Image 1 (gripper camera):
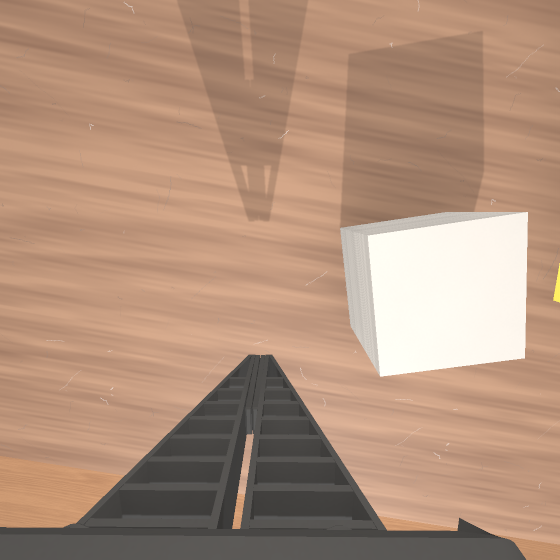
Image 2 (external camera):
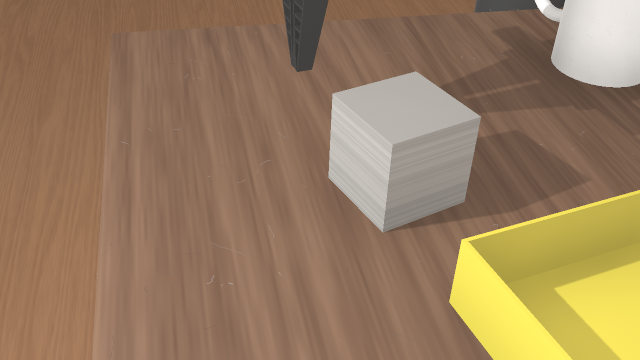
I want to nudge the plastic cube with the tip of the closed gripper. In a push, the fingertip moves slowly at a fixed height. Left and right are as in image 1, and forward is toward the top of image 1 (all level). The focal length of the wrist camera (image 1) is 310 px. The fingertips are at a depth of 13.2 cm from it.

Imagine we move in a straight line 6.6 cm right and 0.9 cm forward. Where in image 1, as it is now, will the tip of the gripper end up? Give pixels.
(419, 346)

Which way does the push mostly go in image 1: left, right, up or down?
right

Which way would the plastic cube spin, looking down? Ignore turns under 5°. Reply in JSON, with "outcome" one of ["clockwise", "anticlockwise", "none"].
{"outcome": "anticlockwise"}

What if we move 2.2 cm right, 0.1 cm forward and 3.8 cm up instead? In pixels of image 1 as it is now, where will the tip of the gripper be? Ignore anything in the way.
(325, 422)

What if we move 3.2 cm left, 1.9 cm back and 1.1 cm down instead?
(196, 390)

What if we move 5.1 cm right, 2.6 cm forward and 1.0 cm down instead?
(377, 300)

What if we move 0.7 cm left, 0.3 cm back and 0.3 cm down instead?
(245, 367)

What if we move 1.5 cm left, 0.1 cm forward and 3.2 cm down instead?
(236, 333)

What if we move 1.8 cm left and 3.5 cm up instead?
(196, 418)

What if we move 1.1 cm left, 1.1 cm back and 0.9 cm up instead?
(231, 400)

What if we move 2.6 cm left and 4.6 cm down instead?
(221, 326)
